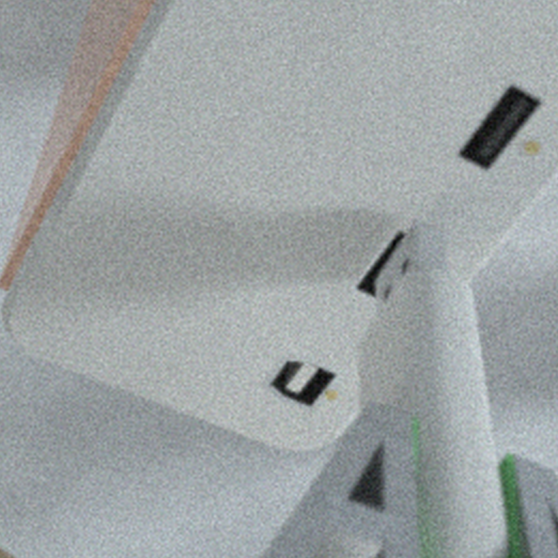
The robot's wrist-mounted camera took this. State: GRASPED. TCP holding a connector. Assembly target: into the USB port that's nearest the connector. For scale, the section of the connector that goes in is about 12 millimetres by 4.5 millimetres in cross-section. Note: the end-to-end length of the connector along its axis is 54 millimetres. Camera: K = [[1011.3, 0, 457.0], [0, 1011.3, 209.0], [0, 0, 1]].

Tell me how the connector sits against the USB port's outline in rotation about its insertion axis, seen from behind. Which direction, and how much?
Counterclockwise, 4 degrees
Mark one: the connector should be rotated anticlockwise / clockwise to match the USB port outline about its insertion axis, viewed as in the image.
clockwise
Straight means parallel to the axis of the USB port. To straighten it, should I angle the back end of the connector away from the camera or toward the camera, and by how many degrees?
Toward the camera, 2 degrees
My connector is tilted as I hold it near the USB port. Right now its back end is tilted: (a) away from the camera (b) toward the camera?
a
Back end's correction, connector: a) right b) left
b
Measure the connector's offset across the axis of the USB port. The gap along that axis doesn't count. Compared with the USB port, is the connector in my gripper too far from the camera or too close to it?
It's too close to the camera.
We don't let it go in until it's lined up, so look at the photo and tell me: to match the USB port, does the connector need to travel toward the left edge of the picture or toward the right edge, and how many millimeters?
Toward the left edge, 2.5 mm
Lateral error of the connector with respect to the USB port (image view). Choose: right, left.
Right
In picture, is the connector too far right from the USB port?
Yes
